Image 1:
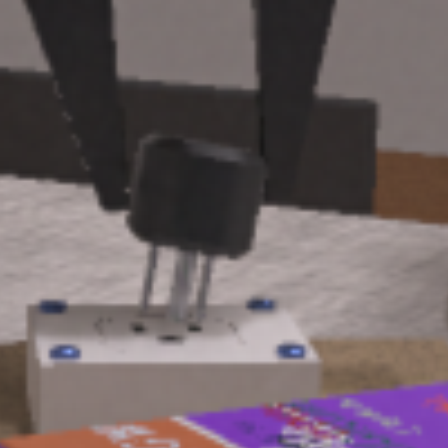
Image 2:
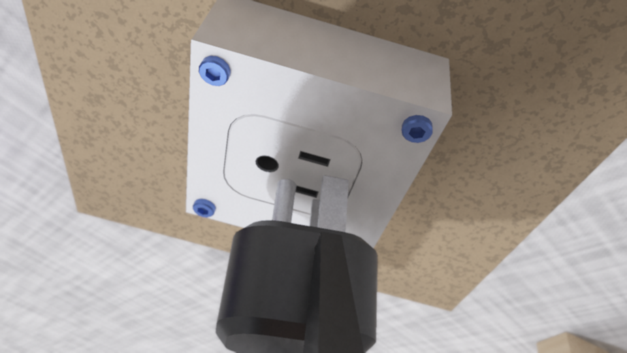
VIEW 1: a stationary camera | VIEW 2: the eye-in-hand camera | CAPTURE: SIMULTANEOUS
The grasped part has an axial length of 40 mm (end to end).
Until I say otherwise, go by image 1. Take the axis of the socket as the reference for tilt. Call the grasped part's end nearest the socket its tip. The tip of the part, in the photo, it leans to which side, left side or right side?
left
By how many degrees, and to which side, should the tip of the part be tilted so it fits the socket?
9° to the right
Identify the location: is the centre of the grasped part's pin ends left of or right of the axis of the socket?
Right
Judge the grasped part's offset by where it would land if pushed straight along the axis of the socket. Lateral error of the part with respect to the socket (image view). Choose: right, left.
Right
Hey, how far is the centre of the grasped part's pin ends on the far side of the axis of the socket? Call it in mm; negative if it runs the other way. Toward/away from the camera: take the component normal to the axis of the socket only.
6
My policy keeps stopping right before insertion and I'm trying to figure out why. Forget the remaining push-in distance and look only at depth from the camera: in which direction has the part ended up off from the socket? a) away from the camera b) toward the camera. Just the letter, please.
a
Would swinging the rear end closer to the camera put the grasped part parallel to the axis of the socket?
Yes
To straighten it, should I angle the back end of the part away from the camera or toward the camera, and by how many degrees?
Toward the camera, 8 degrees
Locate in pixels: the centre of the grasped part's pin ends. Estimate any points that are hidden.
(172, 317)
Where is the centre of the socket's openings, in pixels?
(168, 333)
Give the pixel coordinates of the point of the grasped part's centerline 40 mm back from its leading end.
(205, 143)
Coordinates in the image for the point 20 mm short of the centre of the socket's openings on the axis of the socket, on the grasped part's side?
(170, 245)
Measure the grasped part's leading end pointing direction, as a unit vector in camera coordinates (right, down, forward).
[-0.18, 0.98, 0.11]
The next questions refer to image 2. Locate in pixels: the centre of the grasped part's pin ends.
(309, 186)
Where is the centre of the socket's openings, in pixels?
(289, 170)
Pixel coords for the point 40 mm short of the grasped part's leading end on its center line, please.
(291, 351)
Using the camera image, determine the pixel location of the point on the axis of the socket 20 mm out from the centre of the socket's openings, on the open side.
(271, 233)
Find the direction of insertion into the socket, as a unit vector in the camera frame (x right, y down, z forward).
[0.16, -0.72, 0.67]
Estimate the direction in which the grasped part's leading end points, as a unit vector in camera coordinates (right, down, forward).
[0.09, -0.85, 0.52]
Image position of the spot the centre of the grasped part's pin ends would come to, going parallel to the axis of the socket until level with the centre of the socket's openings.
(311, 180)
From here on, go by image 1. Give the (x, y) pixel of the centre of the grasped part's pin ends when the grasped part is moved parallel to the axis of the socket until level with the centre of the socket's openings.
(172, 327)
